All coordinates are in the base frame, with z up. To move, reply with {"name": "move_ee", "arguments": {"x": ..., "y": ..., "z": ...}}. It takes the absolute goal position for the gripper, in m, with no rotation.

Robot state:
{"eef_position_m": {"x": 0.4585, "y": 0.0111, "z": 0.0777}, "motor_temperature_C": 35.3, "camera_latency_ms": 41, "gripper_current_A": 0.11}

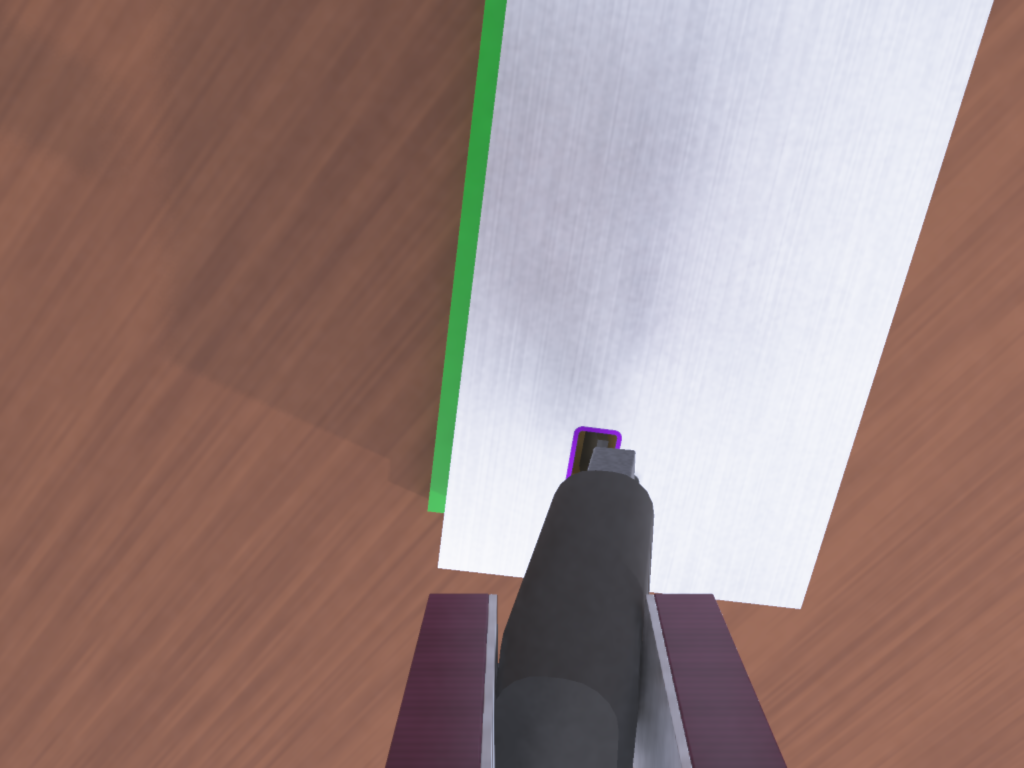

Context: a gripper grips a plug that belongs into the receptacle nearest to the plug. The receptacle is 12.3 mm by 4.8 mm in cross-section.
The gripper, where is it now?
{"x": 0.4585, "y": 0.0111, "z": 0.0777}
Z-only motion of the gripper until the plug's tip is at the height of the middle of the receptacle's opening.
{"name": "move_ee", "arguments": {"x": 0.4585, "y": 0.0111, "z": 0.0650}}
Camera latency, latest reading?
41 ms
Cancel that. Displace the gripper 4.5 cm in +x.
{"name": "move_ee", "arguments": {"x": 0.5035, "y": 0.0111, "z": 0.0777}}
